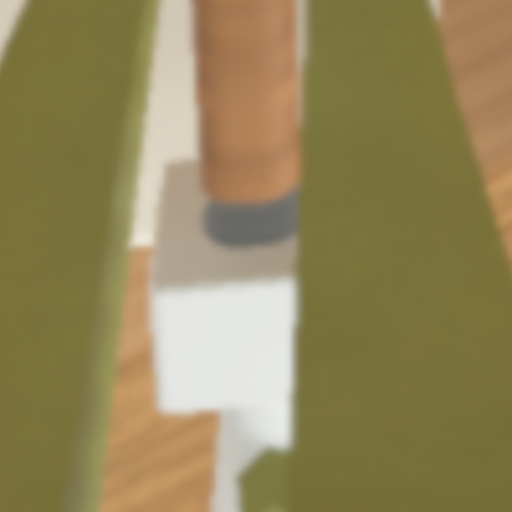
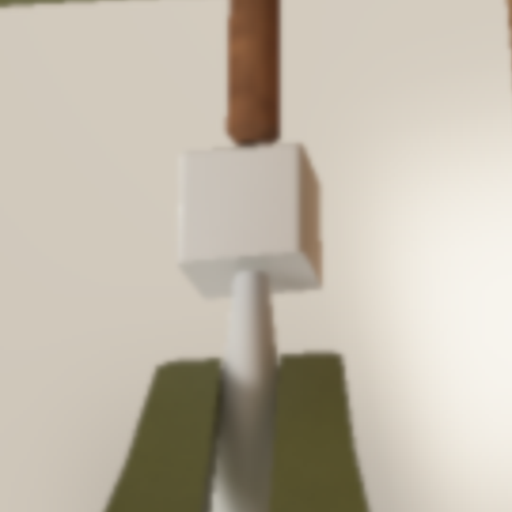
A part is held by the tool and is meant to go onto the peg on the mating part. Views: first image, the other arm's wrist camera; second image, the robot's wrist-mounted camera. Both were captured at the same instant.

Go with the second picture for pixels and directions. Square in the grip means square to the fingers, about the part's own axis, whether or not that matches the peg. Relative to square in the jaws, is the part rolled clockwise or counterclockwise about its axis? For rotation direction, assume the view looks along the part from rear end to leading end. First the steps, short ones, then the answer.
Across its leading end, its midline runs from (193, 173) to (312, 163)
Square in the fingers, that would run from (192, 171) to (313, 165)
So it's rolled about 7° counterclockwise
Answer: counterclockwise
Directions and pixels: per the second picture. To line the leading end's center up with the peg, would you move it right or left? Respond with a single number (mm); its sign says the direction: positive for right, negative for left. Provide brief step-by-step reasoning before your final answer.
Leading end at (253, 168), peg at (253, 146)
Gap along the axis ≈ 2.4 mm
Pushed straight on, it lands at (253, 145)
Its miss has a component of 0.2 px left
Scale that way ≈ 10.17 px/mm
Offset = 0.2 / 10.17 = 0.0 mm
Answer: 0.0
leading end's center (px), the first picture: (255, 215)
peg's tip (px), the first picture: (251, 188)
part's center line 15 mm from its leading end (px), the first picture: (261, 379)
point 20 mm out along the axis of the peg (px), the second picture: (251, 349)
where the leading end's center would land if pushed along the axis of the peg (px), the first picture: (253, 187)
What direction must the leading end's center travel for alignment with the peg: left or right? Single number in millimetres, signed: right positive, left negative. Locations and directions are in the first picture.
-0.2
